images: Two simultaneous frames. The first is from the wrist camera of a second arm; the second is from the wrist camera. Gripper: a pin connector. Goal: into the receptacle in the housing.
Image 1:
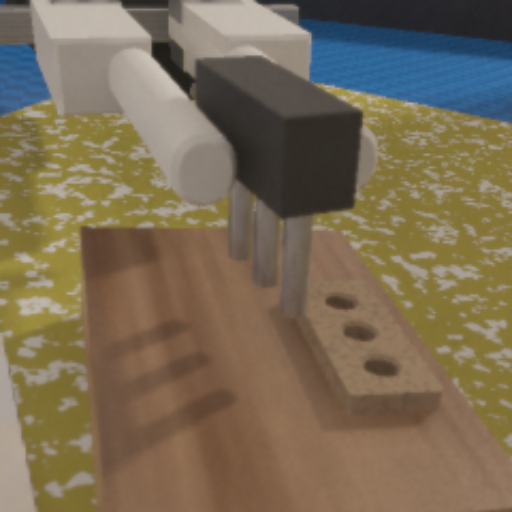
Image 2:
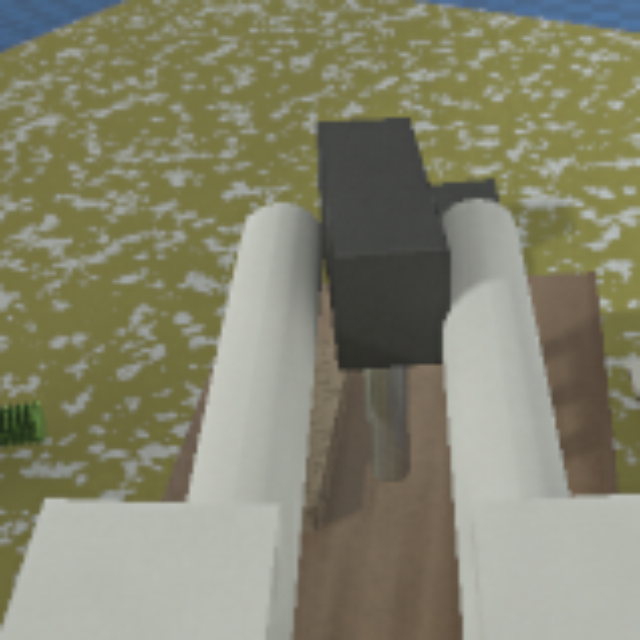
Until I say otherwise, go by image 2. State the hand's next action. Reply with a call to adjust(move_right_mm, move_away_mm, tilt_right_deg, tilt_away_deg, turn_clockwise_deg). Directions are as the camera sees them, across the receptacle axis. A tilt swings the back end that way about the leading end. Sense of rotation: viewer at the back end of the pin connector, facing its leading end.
adjust(-14.9, 12.0, -4, 1, 11)

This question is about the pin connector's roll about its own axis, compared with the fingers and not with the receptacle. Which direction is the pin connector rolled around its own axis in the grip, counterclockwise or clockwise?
Counterclockwise
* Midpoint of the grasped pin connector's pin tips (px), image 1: (265, 281)
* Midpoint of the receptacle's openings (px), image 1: (359, 330)
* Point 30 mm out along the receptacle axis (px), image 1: (389, 179)
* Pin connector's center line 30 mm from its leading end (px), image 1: (270, 122)
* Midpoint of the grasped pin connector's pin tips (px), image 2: (382, 416)
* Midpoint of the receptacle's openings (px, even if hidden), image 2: (276, 417)
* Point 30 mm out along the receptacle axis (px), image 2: (245, 241)
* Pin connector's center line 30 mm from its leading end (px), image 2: (376, 224)
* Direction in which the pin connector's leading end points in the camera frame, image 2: [0.02, 0.93, 0.36]
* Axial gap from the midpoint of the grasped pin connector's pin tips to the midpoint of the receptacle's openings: 6.3 mm
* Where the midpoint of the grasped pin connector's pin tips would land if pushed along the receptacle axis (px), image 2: (386, 451)
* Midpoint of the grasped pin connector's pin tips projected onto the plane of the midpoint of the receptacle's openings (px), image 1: (262, 310)

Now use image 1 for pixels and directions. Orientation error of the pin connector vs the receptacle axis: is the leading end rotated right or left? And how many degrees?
Right, 4°

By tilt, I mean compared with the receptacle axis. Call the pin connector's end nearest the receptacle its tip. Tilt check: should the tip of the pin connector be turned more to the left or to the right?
left
